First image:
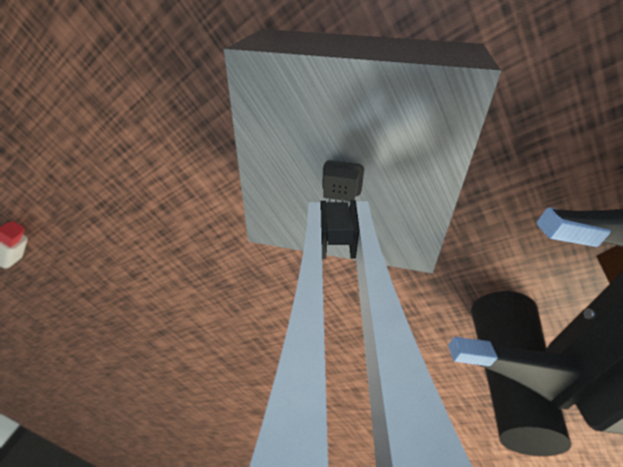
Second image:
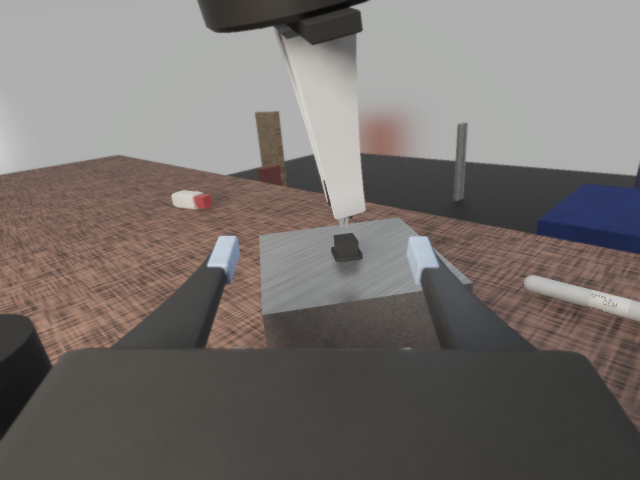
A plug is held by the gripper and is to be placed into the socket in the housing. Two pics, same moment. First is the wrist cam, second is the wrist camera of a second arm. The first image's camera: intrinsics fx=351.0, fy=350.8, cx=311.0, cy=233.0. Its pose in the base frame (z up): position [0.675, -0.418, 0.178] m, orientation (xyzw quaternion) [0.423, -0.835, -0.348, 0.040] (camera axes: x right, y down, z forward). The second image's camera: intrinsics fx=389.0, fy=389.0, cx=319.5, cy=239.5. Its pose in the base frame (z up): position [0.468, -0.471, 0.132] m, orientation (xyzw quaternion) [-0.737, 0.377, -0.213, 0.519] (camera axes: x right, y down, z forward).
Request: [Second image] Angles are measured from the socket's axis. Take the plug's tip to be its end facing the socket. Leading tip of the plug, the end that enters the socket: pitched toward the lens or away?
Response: Away
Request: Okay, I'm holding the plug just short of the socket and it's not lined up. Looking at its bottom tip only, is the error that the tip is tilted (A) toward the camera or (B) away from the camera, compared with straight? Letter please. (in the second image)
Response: B
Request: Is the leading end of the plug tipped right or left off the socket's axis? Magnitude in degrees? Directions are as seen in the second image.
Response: Left, 13.5°
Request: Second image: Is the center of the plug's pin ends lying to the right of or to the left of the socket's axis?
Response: Left
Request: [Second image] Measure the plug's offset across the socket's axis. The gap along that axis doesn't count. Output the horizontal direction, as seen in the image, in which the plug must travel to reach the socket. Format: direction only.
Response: right
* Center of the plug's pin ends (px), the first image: (335, 202)
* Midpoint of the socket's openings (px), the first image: (339, 189)
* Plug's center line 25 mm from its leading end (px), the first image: (339, 230)
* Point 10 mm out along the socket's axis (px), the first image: (335, 202)
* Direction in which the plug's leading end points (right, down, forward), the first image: [0.00, -0.47, 0.88]
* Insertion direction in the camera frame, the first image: [0.23, -0.62, 0.75]
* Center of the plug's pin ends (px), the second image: (342, 224)
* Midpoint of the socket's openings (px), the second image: (345, 238)
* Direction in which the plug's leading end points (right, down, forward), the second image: [-0.15, 0.83, 0.53]
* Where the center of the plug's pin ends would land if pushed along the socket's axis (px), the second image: (343, 238)
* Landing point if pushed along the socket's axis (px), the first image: (338, 191)
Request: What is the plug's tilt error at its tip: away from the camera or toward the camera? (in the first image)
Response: The tip is off by 13.7° away from the camera.
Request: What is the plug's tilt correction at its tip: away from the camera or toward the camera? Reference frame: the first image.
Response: The tip needs 13.7° toward the camera.
